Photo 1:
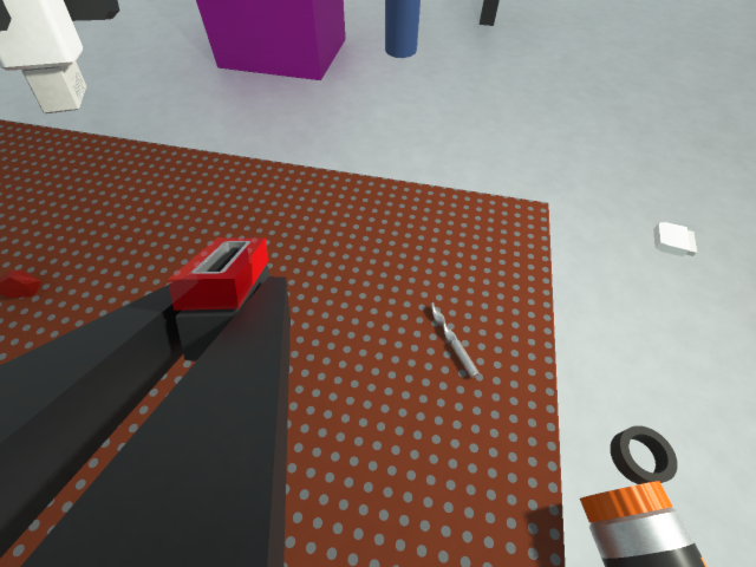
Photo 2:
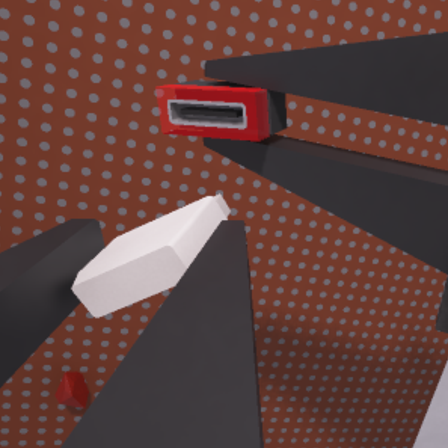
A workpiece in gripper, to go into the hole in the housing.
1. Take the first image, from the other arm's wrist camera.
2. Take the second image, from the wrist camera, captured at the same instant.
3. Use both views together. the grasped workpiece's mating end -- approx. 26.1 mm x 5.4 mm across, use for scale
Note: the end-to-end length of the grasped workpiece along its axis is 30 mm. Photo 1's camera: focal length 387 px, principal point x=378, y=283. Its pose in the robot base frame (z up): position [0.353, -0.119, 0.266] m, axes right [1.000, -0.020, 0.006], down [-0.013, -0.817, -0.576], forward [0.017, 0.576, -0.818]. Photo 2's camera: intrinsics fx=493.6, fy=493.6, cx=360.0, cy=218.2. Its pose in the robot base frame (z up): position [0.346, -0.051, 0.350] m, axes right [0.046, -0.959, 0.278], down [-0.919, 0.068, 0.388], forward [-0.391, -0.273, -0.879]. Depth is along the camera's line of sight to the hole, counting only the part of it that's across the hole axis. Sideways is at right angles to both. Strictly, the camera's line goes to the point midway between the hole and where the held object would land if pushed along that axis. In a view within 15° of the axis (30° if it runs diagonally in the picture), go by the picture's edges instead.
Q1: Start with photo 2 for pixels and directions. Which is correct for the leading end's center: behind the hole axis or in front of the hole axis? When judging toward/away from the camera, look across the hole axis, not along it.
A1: in front
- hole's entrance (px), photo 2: x=206, y=113
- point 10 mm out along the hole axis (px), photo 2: x=188, y=119
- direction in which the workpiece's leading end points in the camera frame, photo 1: [0.03, 0.80, 0.60]
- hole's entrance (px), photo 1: x=224, y=255
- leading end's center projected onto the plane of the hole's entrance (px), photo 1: x=116, y=276
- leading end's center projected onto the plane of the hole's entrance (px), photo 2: x=253, y=179
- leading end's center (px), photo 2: x=183, y=221
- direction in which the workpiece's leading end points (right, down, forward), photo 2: [0.03, -0.42, 0.91]

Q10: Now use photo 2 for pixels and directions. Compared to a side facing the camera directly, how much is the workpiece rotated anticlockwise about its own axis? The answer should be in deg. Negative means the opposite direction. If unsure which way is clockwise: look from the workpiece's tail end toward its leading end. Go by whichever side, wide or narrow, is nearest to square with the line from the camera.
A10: -22
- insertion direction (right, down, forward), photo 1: [0.00, 0.93, 0.38]
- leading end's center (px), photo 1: x=68, y=99

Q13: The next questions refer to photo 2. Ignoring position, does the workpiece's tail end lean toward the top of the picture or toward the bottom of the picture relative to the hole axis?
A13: down

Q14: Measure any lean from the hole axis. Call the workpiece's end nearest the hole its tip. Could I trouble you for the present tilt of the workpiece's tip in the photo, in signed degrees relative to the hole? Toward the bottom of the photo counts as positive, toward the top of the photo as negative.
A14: -9°

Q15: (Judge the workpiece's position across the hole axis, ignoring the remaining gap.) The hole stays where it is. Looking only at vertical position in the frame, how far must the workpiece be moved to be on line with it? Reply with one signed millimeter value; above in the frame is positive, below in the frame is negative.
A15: +25 mm

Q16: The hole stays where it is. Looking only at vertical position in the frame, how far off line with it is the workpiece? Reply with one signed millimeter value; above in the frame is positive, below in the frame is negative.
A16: -25 mm
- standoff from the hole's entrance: 38 mm

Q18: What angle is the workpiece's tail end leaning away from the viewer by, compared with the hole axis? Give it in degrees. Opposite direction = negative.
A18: -12

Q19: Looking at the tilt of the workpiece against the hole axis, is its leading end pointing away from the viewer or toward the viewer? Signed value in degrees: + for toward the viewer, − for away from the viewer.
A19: -12

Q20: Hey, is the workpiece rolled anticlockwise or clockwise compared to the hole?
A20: anticlockwise

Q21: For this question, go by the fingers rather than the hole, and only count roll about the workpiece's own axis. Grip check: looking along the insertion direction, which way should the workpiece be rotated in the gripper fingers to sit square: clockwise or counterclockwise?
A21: Clockwise
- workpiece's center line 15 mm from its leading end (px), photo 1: x=25, y=7
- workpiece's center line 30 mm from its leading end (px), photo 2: x=131, y=281

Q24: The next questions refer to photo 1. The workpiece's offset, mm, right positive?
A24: -25 mm

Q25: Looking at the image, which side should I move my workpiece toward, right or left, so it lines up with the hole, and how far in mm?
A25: Right, 25 mm
